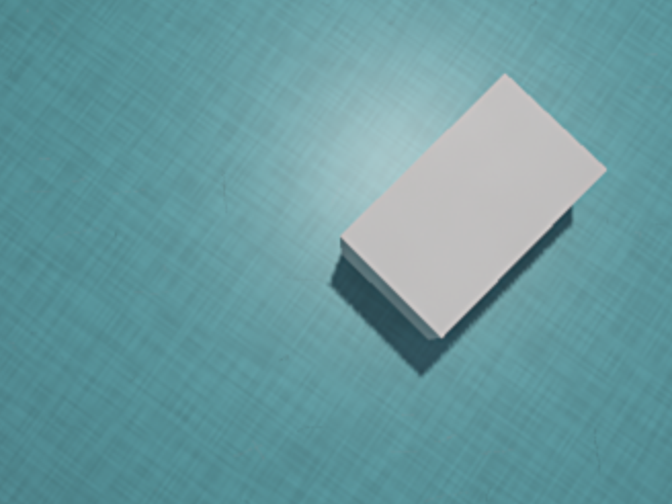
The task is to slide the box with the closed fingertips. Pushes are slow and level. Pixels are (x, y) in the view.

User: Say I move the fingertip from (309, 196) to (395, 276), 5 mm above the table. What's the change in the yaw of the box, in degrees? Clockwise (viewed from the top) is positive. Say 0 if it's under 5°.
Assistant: -43
